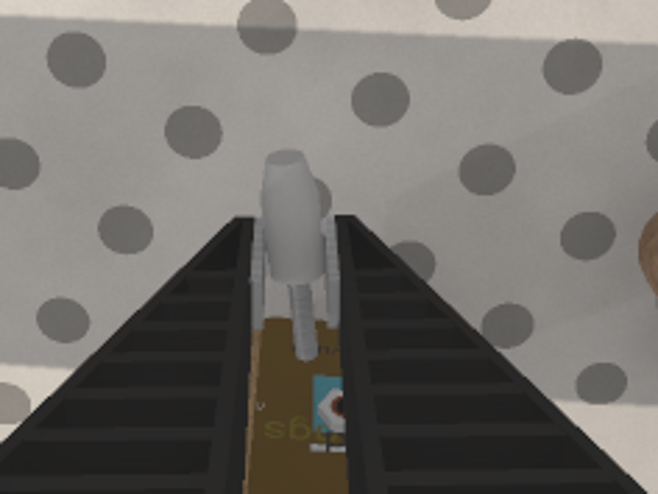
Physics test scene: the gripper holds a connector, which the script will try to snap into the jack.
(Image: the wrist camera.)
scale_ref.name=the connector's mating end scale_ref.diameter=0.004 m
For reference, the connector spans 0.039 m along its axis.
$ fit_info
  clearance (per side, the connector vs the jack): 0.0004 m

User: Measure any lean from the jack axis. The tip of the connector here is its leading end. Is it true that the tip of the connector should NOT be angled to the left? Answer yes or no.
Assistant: no
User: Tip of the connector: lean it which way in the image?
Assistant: Left
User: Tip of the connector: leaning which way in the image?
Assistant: Right
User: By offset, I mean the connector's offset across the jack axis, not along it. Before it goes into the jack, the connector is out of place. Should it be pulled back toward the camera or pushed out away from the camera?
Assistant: Pushed out
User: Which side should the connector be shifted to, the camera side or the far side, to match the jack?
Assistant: The far side, 1.9 mm.
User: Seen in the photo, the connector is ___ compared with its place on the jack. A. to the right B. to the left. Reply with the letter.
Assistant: B
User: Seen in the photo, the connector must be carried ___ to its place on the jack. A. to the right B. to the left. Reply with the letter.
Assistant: A
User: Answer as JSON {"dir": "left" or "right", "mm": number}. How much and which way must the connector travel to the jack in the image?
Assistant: {"dir": "right", "mm": 8.3}
